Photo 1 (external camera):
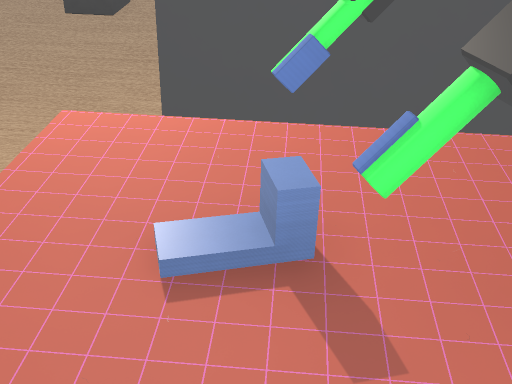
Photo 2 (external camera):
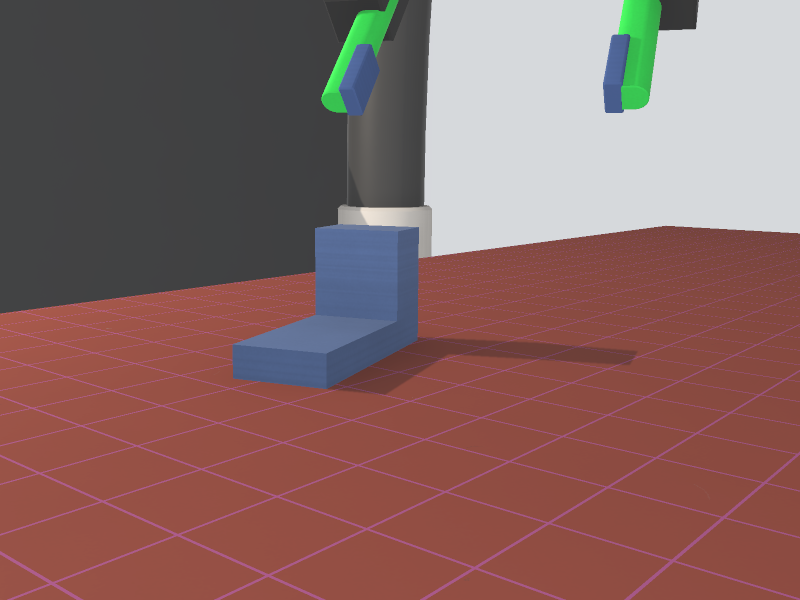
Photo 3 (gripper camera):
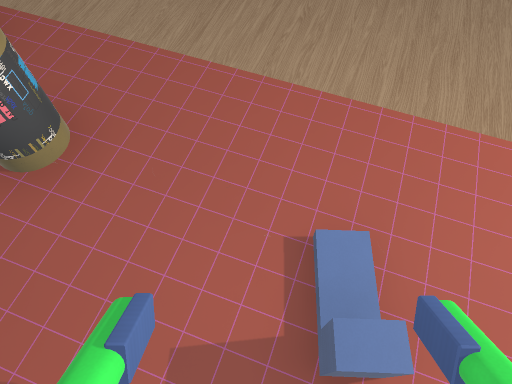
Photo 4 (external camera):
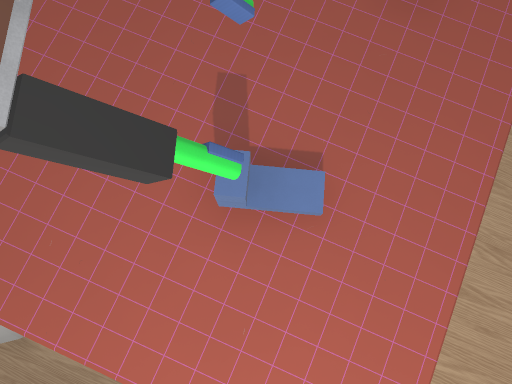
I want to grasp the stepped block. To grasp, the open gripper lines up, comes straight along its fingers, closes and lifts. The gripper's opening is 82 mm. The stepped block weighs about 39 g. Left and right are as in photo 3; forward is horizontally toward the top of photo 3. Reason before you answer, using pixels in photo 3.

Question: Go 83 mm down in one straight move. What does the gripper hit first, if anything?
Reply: Path of the gripper's tip: (284, 311) to (272, 343)
Height above the table: 84 mm to 1 mm
After 40 mm, a finger hits the stepped block at (387, 345).
Answer: The stepped block
